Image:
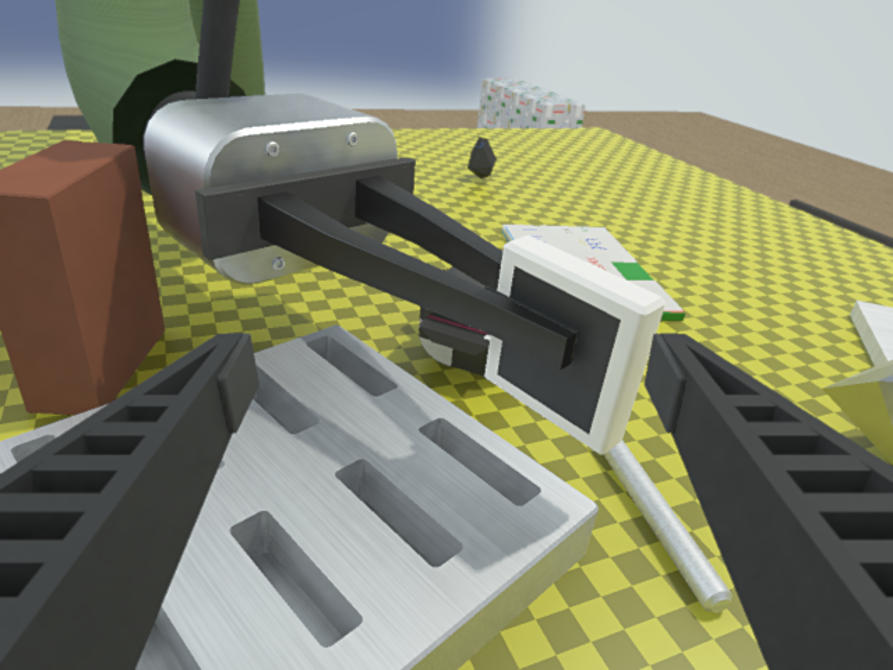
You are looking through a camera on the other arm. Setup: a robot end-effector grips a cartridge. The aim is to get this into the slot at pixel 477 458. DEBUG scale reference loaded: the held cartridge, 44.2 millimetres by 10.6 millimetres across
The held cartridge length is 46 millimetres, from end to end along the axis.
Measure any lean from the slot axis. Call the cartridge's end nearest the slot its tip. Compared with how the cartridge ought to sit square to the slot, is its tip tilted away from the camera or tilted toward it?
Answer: Away from the camera
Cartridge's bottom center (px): [549, 409]
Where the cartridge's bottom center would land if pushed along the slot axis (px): [536, 470]
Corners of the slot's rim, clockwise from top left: [416, 429], [441, 416], [544, 490], [519, 508]
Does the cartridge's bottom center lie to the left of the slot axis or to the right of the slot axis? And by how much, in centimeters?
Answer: Right, 1.88 cm
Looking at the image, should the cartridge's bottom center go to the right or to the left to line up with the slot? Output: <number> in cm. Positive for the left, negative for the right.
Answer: 1.88
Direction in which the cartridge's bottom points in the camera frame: [-0.09, 0.84, 0.54]
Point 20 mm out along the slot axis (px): [484, 407]
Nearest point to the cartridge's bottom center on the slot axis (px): [485, 397]
